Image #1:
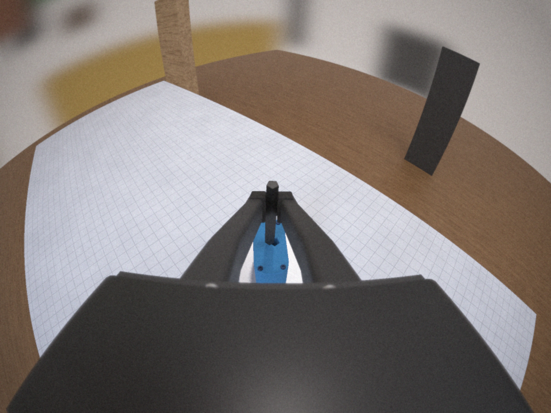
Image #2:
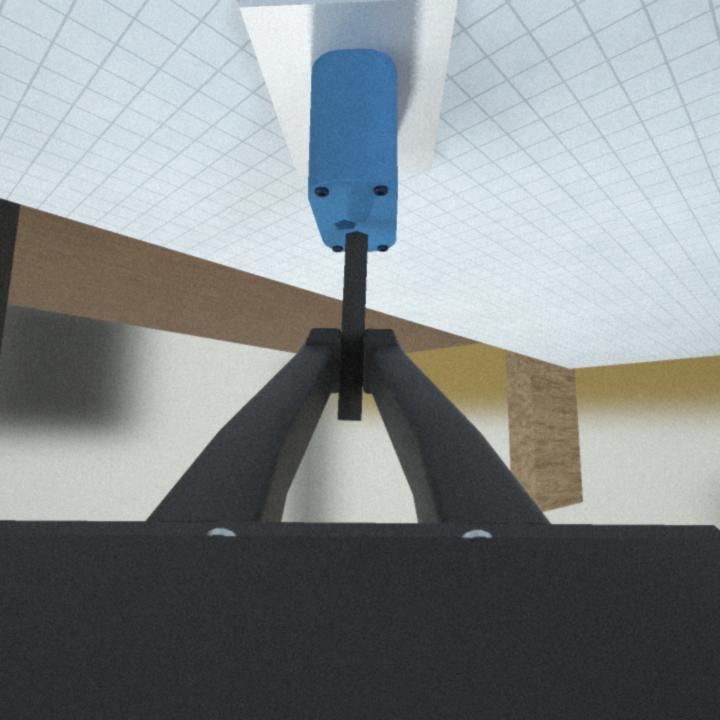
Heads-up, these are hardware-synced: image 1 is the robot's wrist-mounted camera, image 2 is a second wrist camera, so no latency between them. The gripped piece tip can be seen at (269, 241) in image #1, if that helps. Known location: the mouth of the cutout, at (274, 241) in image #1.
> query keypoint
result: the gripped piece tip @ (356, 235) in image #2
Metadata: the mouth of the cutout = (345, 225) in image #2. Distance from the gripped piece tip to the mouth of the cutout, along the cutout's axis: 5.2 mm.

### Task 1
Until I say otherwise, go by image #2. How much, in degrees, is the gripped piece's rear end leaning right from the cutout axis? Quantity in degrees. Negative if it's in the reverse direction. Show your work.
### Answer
Tip at (356, 235)
50 mm back along its center line: (351, 371)
If it were straight, that would be at (355, 371)
The difference has a component of 4.0 px left
At about 2.88 px/mm, that's 4.0 / 2.88 = 1.4 mm
Its rear end leans asin(1.4 / 50) = 2° that way, so its tip points right
Answer: -2

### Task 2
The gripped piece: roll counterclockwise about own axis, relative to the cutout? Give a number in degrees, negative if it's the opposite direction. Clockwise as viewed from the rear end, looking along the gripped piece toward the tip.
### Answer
-5

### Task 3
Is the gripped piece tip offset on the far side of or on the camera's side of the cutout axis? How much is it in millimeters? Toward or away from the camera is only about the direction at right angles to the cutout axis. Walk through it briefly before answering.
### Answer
Image #2: tip at (356, 235), cutout at (345, 225)
Image #1: tip at (269, 241), cutout at (274, 241)
Let g be the gap along the axis, d the offset away from image #2's camera, and s the offset to the right in image #2
s ≈ 4.2 mm
In image #2 it looks 3.3 mm out along the axis: 0.91 g + 0.42 d - 0.01 s = 3.3
In image #1 it looks 0.0 mm out along the axis: 0.55 g + 0.83 d - 0.02 s = 0.0
Solving: g = 5.2 mm, d = -3.4 mm
Answer: 3.4 mm to the camera's side

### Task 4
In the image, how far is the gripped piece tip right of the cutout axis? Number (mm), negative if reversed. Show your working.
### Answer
Tip at (356, 235), cutout at (345, 225)
Gap along the axis ≈ 5.2 mm
Pushed straight in, it lands at (357, 222)
Its miss has a component of 11.5 px right
Scale that way ≈ 2.71 px/mm
Offset = 11.5 / 2.71 = 4.2 mm
Answer: 4.2
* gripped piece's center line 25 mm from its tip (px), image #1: (270, 223)
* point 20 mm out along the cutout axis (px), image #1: (274, 228)
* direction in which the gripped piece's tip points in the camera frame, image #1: [-0.05, 0.67, 0.74]
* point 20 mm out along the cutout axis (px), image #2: (344, 277)
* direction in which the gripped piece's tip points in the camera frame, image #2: [0.04, -0.99, 0.16]
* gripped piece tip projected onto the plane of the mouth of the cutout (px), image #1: (269, 244)

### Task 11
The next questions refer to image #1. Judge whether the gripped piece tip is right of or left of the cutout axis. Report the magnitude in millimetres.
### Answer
4.2 mm left
